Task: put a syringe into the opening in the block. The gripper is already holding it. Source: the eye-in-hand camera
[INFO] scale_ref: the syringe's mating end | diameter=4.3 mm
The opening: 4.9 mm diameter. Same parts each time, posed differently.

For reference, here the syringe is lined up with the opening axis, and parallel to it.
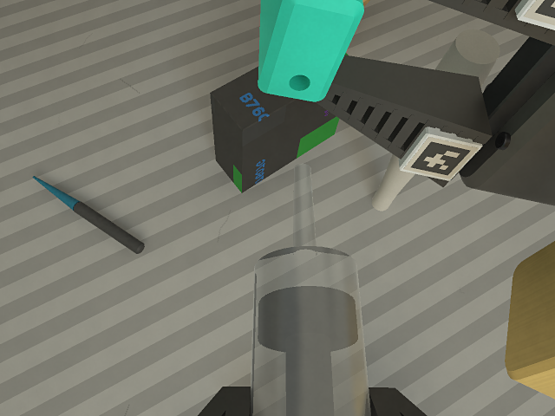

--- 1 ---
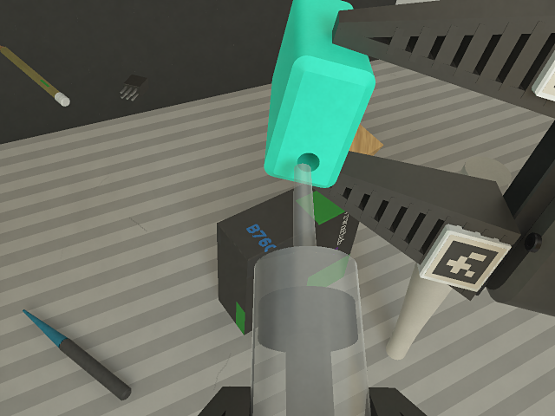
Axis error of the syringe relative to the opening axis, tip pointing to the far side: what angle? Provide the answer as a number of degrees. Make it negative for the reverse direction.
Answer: -20
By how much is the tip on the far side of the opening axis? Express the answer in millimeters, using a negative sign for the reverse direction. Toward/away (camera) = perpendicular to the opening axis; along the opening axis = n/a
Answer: -2.3
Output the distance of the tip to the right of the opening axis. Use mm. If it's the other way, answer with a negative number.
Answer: -1.3
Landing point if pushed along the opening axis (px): [302, 153]

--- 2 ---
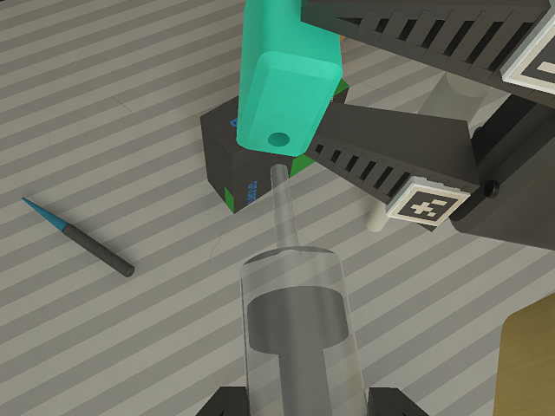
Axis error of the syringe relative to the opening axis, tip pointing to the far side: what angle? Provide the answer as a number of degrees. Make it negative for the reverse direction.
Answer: 0
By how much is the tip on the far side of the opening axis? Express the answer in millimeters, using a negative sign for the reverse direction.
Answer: -4.1
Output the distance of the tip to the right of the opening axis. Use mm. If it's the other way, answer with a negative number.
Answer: 0.0
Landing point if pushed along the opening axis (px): [278, 127]
